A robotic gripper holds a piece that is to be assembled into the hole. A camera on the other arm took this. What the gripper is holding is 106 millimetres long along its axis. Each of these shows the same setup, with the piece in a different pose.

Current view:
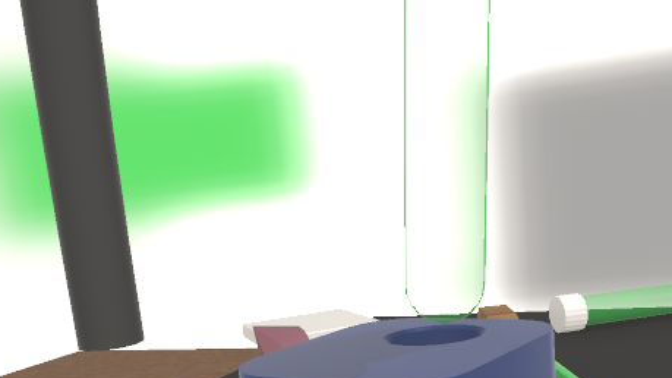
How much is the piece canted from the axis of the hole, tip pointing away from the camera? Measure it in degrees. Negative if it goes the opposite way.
-3
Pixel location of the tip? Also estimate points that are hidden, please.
(444, 322)
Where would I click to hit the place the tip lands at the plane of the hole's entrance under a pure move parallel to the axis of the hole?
(445, 334)
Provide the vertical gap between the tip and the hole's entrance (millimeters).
2.4 mm

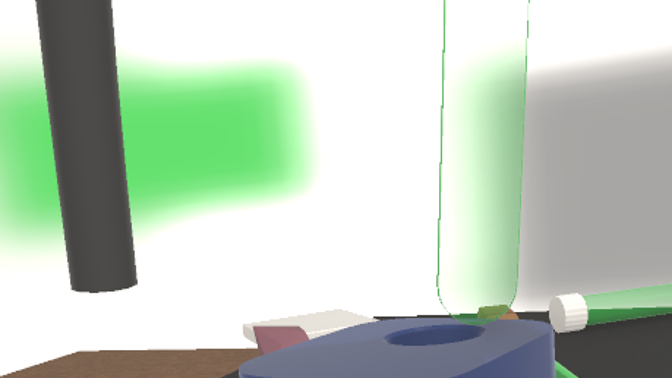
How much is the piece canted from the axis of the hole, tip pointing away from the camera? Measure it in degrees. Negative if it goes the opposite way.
-4
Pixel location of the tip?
(475, 324)
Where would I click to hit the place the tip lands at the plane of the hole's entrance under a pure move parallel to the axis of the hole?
(475, 331)
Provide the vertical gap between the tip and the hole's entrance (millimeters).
1.4 mm

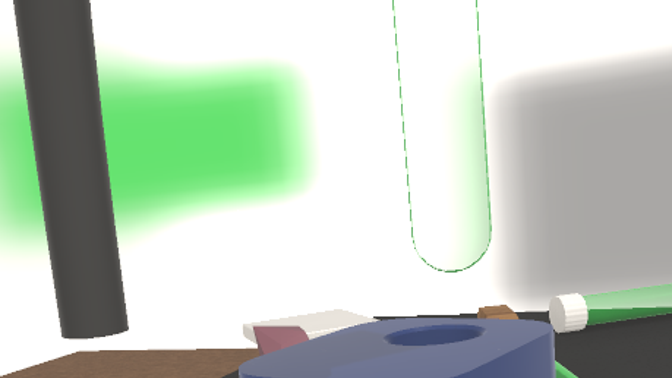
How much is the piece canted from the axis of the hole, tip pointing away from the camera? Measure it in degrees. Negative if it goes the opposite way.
0
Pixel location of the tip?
(454, 271)
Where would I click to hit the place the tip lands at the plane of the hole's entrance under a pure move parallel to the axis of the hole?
(458, 329)
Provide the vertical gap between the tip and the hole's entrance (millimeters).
11.6 mm

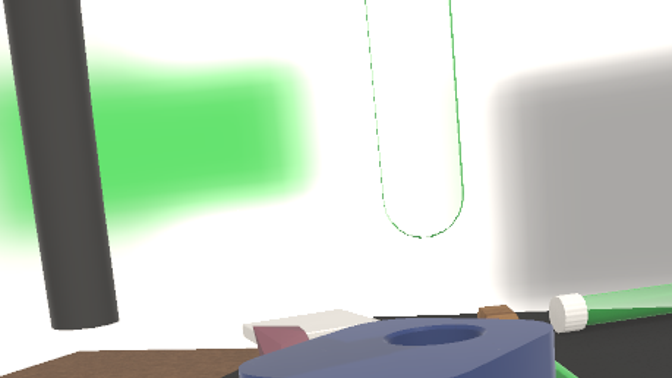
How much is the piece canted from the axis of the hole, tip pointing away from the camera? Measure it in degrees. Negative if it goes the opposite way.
0
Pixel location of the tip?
(426, 237)
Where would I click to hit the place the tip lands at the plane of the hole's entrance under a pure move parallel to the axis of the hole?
(434, 334)
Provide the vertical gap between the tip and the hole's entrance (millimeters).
19.0 mm

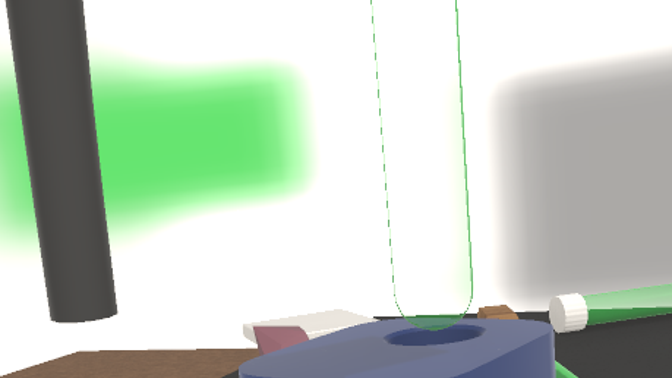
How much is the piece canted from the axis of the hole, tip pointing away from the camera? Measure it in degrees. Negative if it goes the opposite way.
0
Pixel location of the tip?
(435, 328)
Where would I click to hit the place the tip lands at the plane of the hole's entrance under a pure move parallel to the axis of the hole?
(436, 334)
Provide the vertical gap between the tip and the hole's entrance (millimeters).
1.2 mm

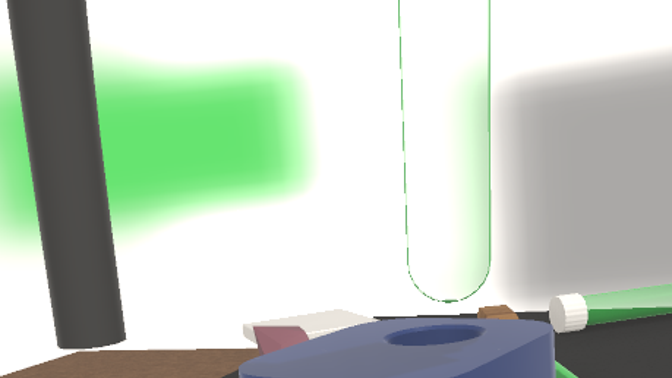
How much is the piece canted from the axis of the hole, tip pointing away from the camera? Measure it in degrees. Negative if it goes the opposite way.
4
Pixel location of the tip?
(449, 301)
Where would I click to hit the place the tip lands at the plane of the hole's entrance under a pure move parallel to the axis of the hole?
(452, 337)
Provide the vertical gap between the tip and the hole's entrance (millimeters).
7.0 mm

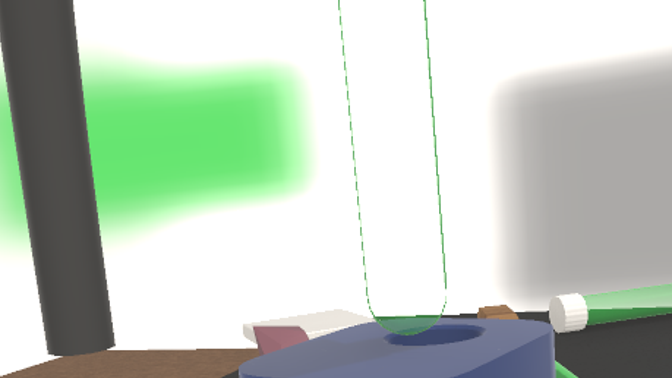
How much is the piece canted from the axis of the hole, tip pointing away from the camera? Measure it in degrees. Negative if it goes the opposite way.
0
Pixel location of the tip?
(410, 333)
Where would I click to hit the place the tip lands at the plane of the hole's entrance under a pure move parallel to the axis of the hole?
(410, 340)
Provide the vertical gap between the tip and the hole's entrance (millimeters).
1.3 mm

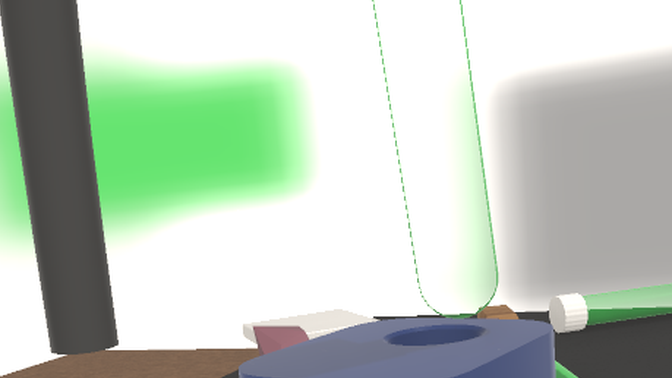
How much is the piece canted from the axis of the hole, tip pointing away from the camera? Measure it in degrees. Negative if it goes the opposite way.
3
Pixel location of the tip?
(463, 316)
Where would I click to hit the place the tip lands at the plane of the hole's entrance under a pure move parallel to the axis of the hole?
(464, 331)
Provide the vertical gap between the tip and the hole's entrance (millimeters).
2.9 mm
